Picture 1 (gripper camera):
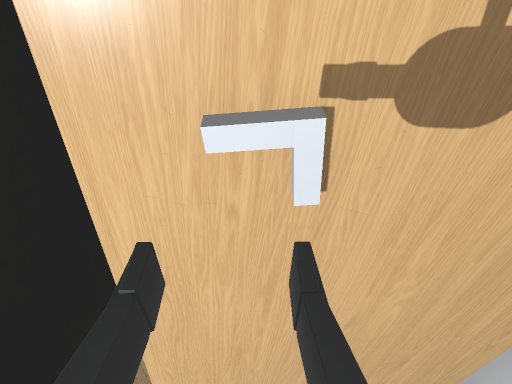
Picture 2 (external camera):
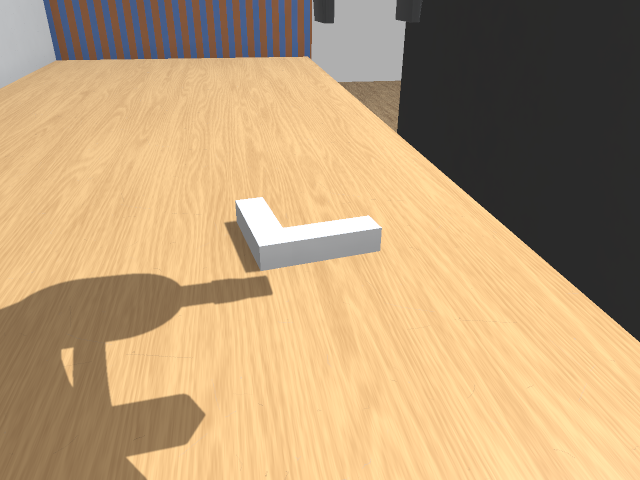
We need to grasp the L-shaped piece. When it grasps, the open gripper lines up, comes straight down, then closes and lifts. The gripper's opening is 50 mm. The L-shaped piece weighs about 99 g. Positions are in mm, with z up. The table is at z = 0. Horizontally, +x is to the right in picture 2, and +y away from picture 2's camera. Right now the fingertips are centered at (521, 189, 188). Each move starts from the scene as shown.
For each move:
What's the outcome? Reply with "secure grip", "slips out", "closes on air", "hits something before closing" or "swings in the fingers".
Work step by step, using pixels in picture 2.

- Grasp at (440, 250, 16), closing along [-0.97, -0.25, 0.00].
Open fingertips: (233, 226) and (288, 220)
Their height above the table: 16 mm
Way in: clear.
The fingers overlap it by 7 mm from their tips.
Width at the pads: 28 mm
Once gripped, the pads press on it head-on.
Weight: about 99 g
Center of mass: (292, 234), 33 mm horizontally from the middle of where it's gripped
The pads can hold that.
Answer: secure grip

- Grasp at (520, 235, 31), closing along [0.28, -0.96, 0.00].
Open fingertips: (342, 204) and (362, 228)
Their height above the table: 31 mm
Way in: clear.
Between the pads: nothing. They close 8 mm short of it.
Answer: closes on air

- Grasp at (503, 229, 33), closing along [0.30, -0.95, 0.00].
Open fingertips: (323, 205) and (342, 228)
Their height above the table: 33 mm
Way in: clear.
Between the pads: nothing. They close 10 mm short of it.
Answer: closes on air
